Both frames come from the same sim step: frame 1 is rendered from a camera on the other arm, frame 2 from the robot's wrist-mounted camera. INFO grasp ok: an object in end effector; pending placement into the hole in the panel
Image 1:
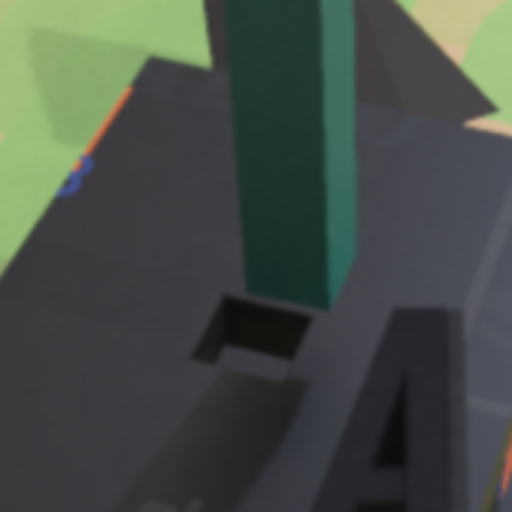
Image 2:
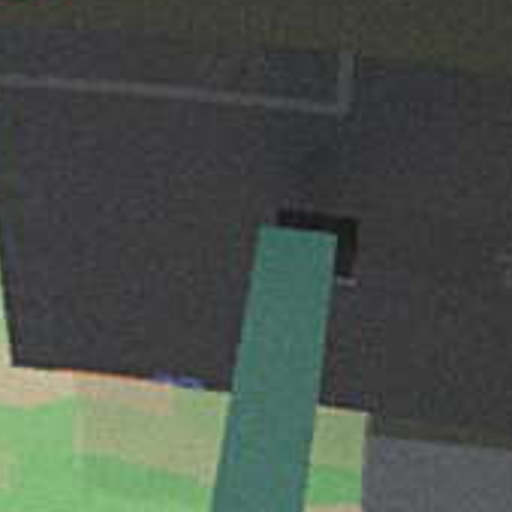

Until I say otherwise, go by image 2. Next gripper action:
Swing the object's rear end 2° closer to the camera, pivoting on its leading end. Move the object 2 mm right and 4 mm farther from the camera. Then push it straight in.
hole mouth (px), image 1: [252, 336]
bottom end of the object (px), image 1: [301, 273]
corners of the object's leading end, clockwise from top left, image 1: [274, 237], [356, 253], [329, 311], [245, 293]
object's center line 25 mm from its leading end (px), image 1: [291, 45]
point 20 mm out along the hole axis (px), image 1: [250, 170]
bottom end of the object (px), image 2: [296, 258]
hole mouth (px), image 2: [316, 246]
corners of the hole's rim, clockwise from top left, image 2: [278, 209], [360, 219], [352, 281], [274, 271]
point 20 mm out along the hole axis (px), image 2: [296, 367]
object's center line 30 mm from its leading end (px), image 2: [263, 476]
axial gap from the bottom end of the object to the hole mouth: 8 mm
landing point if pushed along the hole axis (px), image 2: [304, 214]
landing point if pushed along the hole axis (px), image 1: [300, 335]
